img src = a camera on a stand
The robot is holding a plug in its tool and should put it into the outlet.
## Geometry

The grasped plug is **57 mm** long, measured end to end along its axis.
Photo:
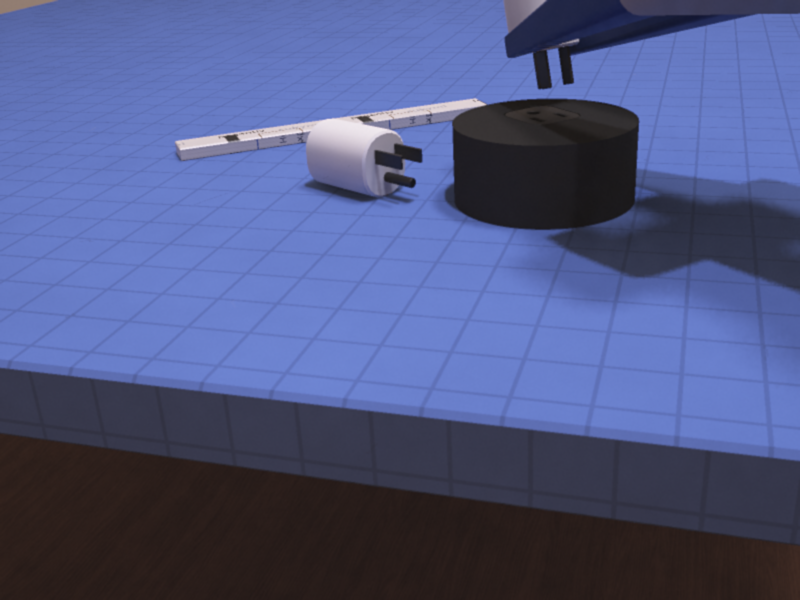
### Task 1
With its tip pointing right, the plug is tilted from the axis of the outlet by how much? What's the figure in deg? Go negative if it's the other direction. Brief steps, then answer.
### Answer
Tip at [550, 87]
30 mm back along its center line: [541, 20]
If it were straight, that would be at [551, 20]
The difference has a component of 10.8 px left
At about 2.26 px/mm, that's 10.8 / 2.26 = 4.8 mm
Its upper end leans asin(4.8 / 30) = 9° that way, so its tip points right
=> 9
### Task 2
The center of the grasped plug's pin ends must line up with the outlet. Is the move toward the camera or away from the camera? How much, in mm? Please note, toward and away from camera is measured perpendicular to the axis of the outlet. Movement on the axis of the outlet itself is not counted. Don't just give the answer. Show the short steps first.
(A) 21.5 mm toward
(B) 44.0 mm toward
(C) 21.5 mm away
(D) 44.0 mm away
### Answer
Tip at [550, 87], outlet at [541, 114]
Gap along the axis ≈ 7.2 mm
Pushed straight in, it lands at [550, 103]
Its miss has a component of 11.6 px away from the camera
Scale that way ≈ 0.54 px/mm
Offset = 11.6 / 0.54 = 21.5 mm
=> A
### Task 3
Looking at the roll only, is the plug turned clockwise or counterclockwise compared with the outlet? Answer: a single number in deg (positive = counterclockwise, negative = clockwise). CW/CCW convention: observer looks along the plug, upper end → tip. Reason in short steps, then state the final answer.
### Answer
Across its tip, its midline runs from [538, 90] to [562, 85]
Matched to the outlet, that would run from [538, 90] to [562, 85]
So it's rolled about 0°
=> 0
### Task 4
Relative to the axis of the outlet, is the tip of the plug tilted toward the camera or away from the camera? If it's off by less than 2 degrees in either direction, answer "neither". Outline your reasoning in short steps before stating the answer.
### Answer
If it were straight, the plug would be seen about 77° from end-on
It's seen about 88° from end-on
Its upper end leans 88 - 77 = 11° away from the camera, so its tip points toward the camera
=> toward
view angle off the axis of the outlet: 76 degrees
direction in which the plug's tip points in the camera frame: [0.18, 0.96, 0.21]
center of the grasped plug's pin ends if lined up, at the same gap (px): [542, 98]
